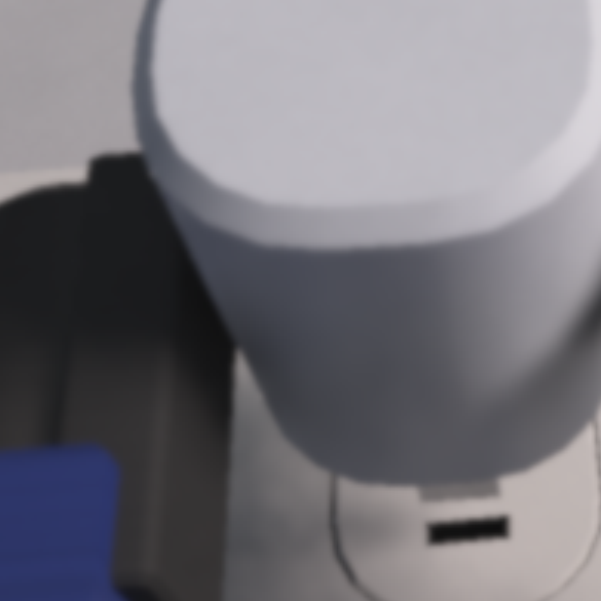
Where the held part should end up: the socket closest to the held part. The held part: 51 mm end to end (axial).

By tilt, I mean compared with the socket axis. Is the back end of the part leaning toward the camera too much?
Yes
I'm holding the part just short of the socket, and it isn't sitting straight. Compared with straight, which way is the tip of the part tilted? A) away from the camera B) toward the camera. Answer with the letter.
A
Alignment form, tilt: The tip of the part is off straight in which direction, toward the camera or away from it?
The tip is off straight by 6° away from the camera.
